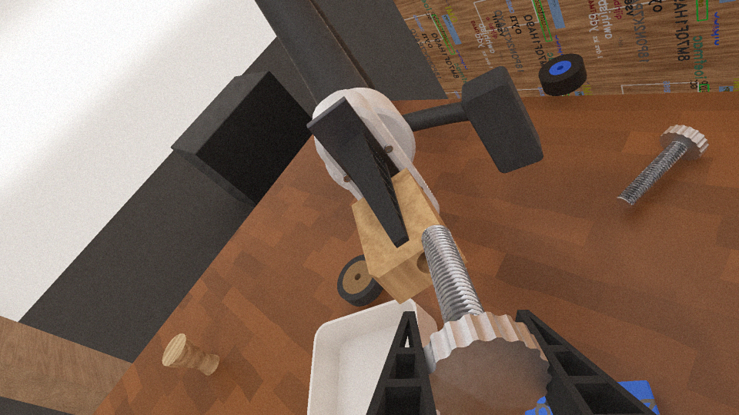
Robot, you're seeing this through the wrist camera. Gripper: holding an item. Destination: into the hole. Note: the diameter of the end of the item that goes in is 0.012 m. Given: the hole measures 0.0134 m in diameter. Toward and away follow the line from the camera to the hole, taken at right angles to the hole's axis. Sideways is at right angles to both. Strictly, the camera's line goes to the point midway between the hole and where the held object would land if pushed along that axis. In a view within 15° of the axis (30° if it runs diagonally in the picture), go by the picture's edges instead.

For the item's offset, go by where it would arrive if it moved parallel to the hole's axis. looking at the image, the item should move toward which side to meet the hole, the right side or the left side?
the left side
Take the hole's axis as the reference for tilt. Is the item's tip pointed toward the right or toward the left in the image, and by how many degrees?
Toward the right, 5°
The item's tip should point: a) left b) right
a
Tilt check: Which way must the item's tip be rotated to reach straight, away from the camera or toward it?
The tip must be rotated 10° toward the camera.
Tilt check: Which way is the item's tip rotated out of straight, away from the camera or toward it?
The tip is rotated 10° away from the camera.
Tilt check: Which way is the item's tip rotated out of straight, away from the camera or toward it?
The tip is rotated 10° away from the camera.
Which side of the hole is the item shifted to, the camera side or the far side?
The camera side, 11.6 mm.
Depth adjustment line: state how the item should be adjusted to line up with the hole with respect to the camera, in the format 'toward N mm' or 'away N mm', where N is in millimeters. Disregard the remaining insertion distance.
away 11.6 mm
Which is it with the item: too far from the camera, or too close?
Too close to the camera, 11.6 mm.
